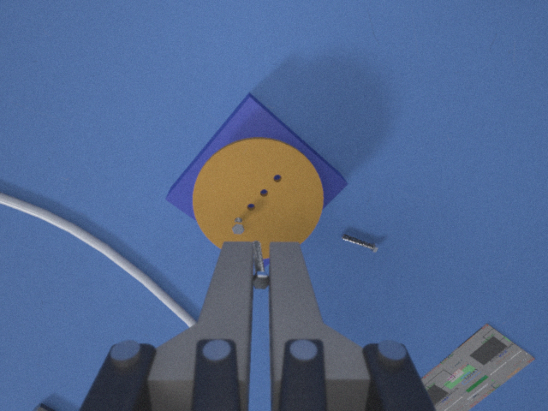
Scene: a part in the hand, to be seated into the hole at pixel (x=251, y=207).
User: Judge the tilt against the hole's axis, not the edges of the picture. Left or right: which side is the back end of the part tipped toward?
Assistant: Right

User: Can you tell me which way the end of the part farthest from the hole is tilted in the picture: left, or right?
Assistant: Right

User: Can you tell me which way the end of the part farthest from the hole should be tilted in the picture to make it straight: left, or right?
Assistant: Left

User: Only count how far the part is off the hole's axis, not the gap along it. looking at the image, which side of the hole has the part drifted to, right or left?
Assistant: right

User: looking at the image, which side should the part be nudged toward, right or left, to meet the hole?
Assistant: left

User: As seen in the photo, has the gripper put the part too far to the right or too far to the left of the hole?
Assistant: It has put it too far to the right.

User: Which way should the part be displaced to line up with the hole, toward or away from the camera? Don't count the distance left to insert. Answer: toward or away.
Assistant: away
